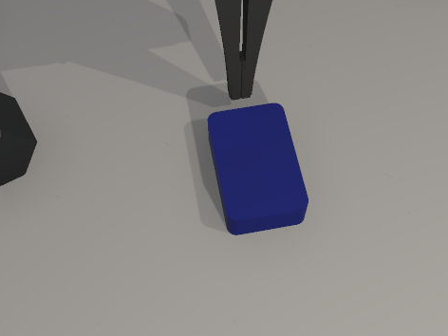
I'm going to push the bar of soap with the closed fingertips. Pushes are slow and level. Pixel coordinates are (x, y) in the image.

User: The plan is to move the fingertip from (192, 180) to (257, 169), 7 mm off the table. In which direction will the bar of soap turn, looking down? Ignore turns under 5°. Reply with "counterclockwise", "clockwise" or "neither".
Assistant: neither
